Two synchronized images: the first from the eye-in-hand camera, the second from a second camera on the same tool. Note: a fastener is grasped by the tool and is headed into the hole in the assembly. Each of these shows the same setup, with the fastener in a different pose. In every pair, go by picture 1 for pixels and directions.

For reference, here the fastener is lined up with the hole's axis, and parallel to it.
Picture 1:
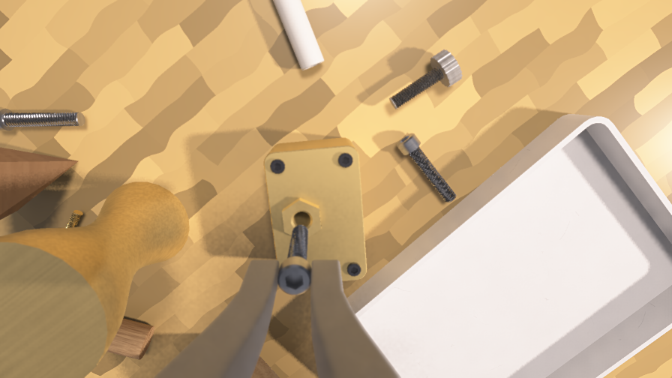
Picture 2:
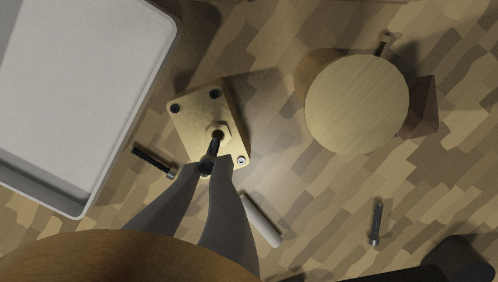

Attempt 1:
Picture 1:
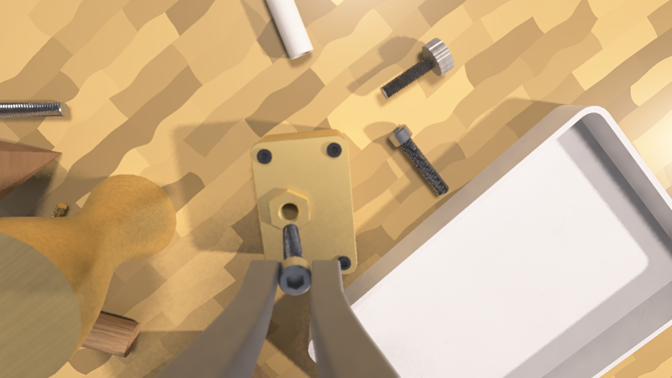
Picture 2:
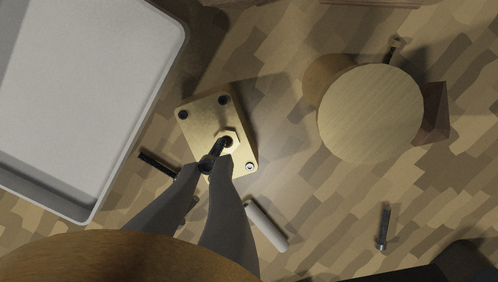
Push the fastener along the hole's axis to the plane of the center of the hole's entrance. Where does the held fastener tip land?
(292, 222)
